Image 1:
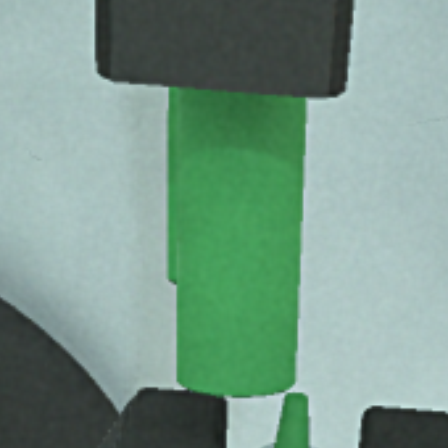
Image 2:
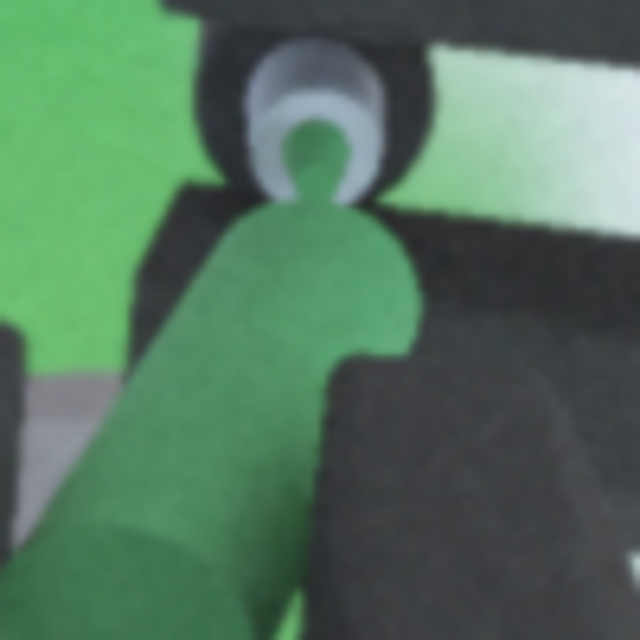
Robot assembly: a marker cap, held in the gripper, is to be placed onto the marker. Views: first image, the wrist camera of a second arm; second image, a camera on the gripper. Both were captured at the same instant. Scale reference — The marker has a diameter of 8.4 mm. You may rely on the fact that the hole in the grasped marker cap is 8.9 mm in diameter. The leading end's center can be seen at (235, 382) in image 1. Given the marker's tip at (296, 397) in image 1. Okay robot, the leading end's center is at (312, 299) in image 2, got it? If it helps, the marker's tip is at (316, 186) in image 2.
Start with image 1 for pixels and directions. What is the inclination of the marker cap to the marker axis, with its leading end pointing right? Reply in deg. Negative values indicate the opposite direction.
2

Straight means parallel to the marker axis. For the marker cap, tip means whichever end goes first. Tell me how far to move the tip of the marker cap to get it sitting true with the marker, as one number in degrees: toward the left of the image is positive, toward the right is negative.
2°

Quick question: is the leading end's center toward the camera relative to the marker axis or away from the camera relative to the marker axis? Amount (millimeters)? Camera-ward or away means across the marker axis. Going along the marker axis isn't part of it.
Toward, 0.2 mm

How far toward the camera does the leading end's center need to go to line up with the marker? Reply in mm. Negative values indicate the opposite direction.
-0.2

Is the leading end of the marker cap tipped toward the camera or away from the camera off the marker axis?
Toward

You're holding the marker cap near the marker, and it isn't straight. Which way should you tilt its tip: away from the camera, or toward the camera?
away
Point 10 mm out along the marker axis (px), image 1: (303, 308)
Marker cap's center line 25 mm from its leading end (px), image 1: (242, 135)
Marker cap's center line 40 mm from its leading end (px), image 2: (153, 586)
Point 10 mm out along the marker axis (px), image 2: (318, 239)
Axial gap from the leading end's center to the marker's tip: 1.3 mm
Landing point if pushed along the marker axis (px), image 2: (312, 292)
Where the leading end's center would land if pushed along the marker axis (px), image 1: (235, 393)
